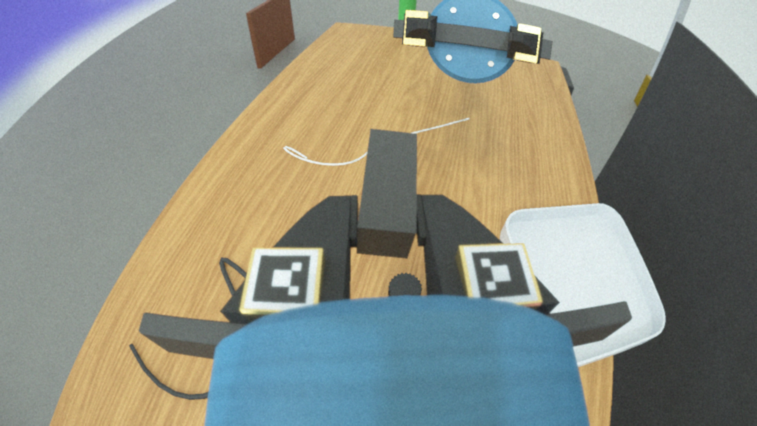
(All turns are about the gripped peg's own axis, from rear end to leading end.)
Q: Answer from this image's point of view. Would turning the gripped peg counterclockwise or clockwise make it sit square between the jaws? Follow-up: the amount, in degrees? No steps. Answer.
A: counterclockwise, 4°
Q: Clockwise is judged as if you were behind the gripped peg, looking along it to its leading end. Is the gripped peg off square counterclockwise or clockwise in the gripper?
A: clockwise
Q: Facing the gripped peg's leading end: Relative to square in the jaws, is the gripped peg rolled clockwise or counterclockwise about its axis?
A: counterclockwise
